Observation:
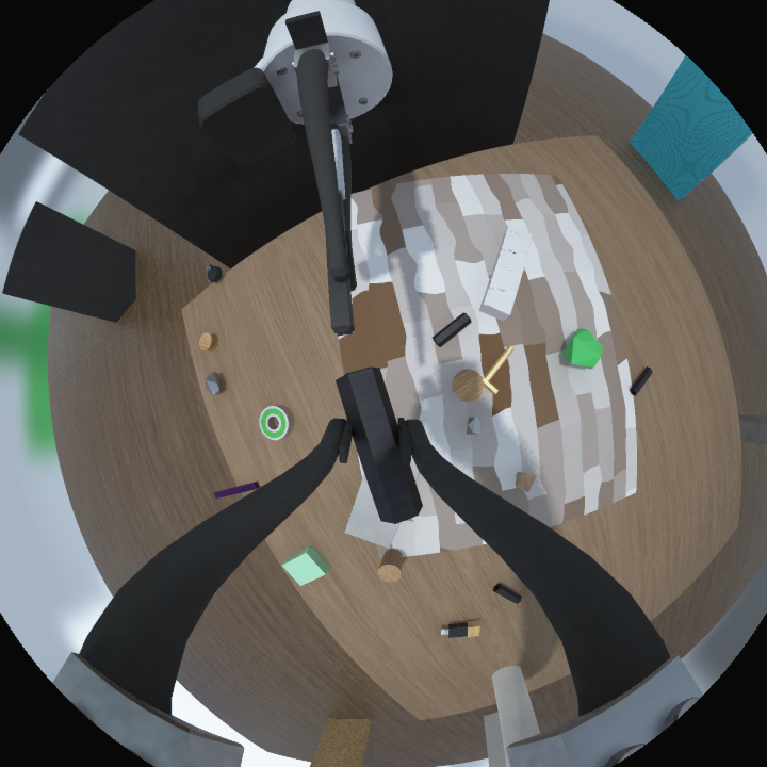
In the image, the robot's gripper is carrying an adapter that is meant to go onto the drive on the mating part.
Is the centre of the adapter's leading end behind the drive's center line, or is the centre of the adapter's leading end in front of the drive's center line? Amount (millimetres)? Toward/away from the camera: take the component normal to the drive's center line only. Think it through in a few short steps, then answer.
Leading end at (357, 373), drive at (343, 333)
Gap along the axis ≈ 12.4 mm
Pushed straight on, it lands at (353, 336)
Its miss has a component of 4.1 px away from the viewer
Scale that way ≈ 0.85 px/mm
Offset = 4.1 / 0.85 = 4.8 mm
=> 4.8 mm behind

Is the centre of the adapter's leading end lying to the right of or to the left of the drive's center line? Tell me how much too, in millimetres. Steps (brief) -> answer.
Leading end at (357, 373), drive at (343, 333)
Gap along the axis ≈ 12.4 mm
Pushed straight on, it lands at (353, 336)
Its miss has a component of 9.6 px to the right
Scale that way ≈ 3.11 px/mm
Offset = 9.6 / 3.11 = 3.1 mm
=> 3.1 mm right

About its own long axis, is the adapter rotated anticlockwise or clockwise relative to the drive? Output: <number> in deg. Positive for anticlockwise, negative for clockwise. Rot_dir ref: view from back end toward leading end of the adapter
-15

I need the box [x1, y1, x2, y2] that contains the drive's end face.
[333, 330, 353, 336]

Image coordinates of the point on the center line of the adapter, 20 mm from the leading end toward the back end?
(376, 433)

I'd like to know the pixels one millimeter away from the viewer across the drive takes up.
0.9

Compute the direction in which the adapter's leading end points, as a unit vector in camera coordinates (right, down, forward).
[-0.30, -0.95, 0.09]

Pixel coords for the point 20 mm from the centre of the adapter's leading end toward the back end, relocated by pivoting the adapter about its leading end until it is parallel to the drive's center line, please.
(365, 435)
